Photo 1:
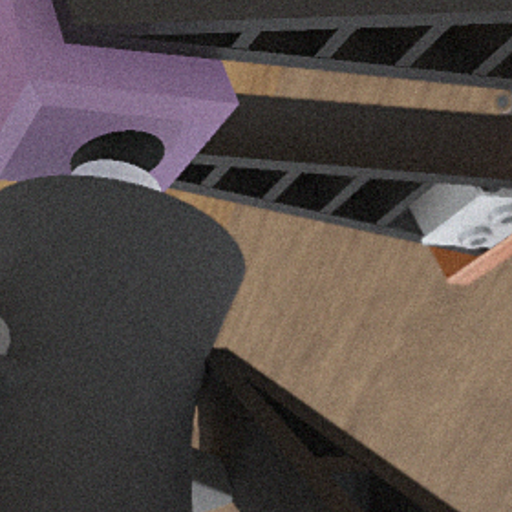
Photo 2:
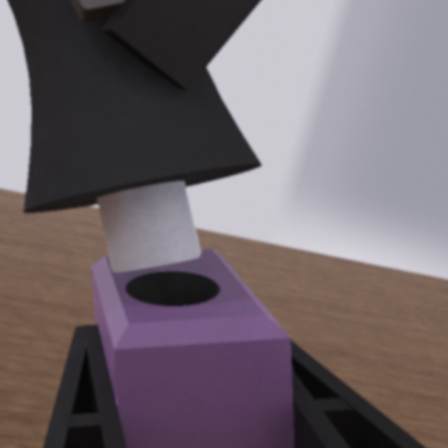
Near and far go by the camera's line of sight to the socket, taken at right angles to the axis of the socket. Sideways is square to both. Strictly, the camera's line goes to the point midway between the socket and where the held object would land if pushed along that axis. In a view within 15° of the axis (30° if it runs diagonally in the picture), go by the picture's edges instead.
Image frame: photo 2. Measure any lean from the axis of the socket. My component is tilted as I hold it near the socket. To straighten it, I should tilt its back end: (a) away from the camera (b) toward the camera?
b

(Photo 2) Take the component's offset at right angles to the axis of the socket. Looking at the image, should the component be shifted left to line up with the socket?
No

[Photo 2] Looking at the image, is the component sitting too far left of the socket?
Yes

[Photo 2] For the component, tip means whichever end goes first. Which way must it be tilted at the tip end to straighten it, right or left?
left

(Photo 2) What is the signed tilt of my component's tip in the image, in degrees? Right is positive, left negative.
10°

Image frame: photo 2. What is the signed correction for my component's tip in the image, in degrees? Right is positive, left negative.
-10°
